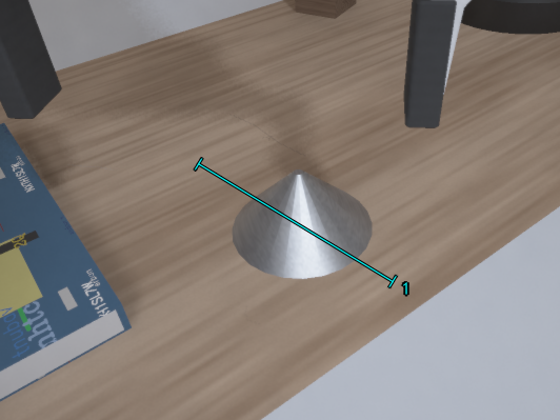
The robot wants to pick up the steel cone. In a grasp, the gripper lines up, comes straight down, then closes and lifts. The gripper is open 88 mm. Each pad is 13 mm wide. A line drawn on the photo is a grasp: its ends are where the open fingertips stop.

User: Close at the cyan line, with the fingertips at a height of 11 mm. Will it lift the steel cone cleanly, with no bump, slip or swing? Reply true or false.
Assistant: false
